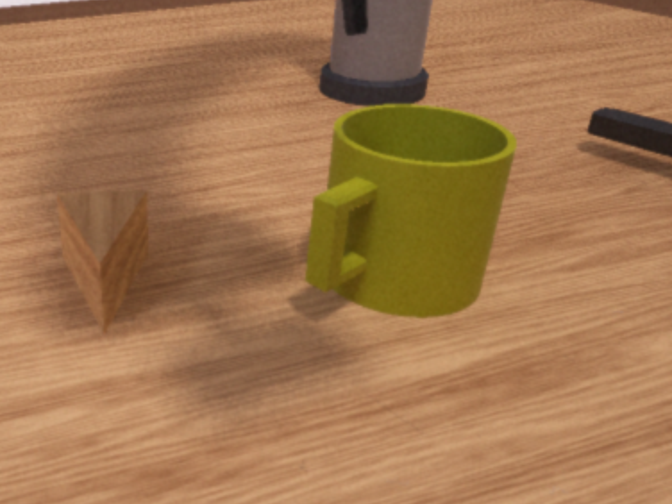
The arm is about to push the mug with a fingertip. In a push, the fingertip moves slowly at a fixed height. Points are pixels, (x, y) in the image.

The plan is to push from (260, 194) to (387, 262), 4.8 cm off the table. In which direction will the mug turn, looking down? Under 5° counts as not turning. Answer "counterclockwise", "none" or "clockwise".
counterclockwise
